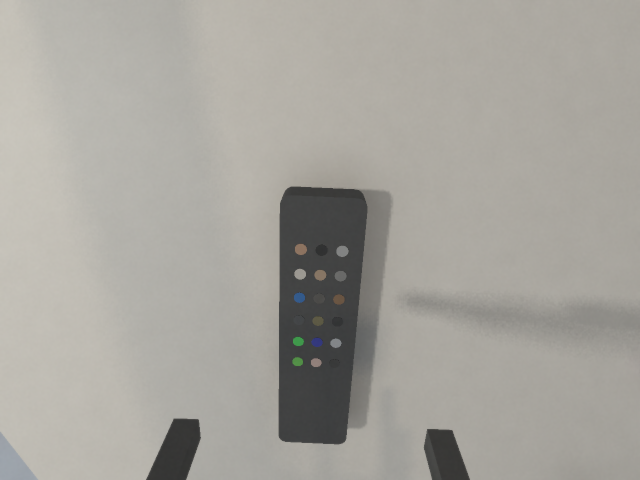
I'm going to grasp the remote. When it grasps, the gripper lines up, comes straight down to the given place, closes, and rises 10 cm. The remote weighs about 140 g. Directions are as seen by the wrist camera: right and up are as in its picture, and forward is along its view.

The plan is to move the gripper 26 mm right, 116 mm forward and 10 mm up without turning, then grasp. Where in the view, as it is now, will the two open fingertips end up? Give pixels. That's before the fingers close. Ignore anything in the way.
(292, 329) and (417, 334)

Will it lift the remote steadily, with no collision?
No.

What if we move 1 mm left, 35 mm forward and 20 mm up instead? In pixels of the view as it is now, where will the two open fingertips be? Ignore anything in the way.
(222, 347) and (403, 355)

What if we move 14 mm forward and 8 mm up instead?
(211, 390) and (415, 398)

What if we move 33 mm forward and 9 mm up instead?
(222, 371) and (405, 379)

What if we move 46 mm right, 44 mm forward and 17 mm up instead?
(323, 347) and (495, 354)

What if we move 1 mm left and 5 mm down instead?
(198, 440) and (422, 450)

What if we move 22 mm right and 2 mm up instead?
(259, 421) and (483, 430)

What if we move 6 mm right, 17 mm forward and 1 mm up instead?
(228, 404) and (429, 412)

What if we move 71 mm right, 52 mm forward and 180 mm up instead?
(373, 19) and (538, 25)
